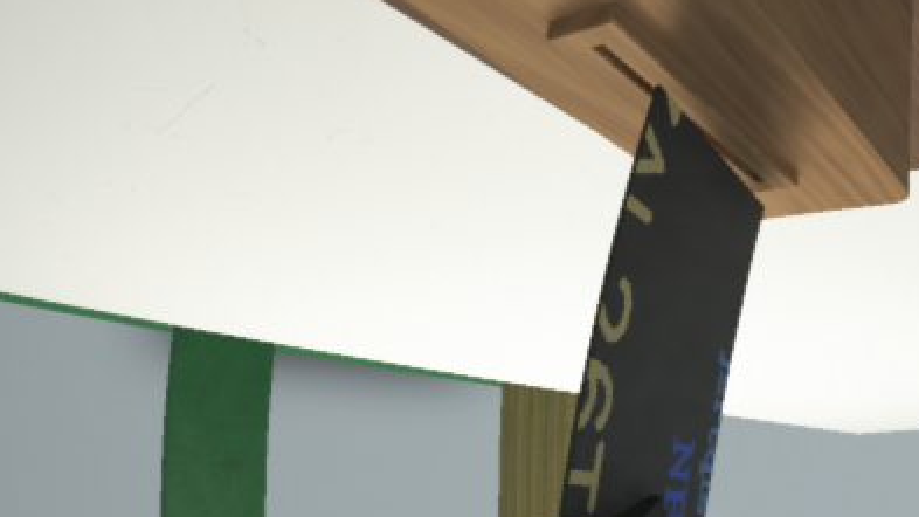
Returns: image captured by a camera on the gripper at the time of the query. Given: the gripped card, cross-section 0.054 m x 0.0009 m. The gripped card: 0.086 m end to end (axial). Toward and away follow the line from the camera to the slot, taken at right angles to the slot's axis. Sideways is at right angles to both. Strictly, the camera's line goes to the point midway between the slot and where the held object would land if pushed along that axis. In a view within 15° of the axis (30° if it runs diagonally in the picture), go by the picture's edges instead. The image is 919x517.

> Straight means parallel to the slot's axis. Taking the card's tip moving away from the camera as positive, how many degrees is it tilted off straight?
-5°
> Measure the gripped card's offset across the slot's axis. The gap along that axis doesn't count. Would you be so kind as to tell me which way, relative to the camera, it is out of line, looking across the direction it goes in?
Away from the camera
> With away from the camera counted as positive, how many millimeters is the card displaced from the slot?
8 mm
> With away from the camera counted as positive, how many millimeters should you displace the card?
-8 mm
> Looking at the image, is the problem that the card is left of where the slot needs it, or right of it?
It's right of it.
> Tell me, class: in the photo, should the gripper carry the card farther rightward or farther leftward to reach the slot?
It should carry it farther leftward.
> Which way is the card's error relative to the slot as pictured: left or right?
Right
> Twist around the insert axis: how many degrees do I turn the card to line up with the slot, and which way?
8°, counterclockwise
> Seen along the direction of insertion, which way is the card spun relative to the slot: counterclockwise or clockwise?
It's spun clockwise.
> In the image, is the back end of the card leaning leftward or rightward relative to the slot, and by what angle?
Leftward, 9°
